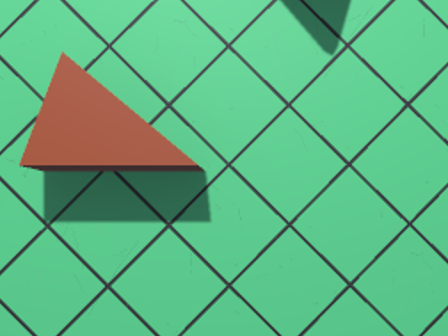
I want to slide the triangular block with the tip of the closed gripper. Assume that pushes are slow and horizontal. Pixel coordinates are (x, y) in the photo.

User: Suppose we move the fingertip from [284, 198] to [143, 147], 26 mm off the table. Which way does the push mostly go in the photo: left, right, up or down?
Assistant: left

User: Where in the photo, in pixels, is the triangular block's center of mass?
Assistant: [102, 132]

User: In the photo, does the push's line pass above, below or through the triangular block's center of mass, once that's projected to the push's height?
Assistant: Through it

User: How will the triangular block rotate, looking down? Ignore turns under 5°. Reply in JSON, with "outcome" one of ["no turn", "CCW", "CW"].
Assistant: {"outcome": "no turn"}
